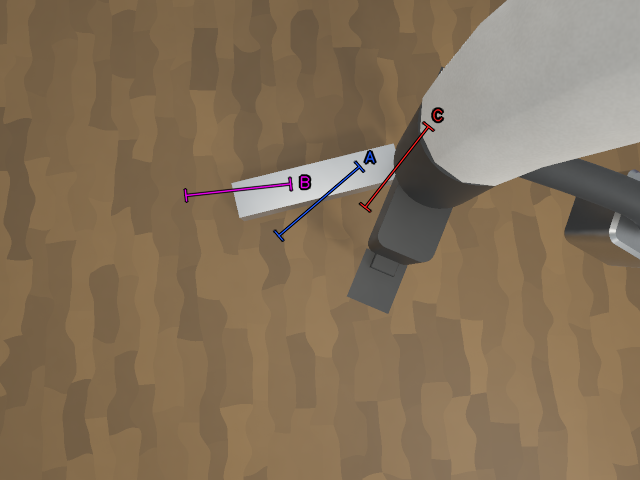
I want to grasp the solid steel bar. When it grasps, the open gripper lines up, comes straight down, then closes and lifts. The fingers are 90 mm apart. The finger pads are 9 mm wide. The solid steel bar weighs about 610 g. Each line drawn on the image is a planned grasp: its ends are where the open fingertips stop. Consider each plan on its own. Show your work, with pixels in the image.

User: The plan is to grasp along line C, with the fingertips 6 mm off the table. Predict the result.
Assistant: Open fingertips: (365, 207) and (428, 126)
Way in: clear.
The fingers overlap it by 13 mm from their tips.
They meet a corner or a slope.
That's too steep for friction to hold.
Answer: It slips out as the fingers close.

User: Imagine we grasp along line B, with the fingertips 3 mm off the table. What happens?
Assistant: Open fingertips: (185, 195) and (290, 184)
Way in: a finger hits the solid steel bar at (302, 184).
Answer: A finger hits the solid steel bar on the way in.
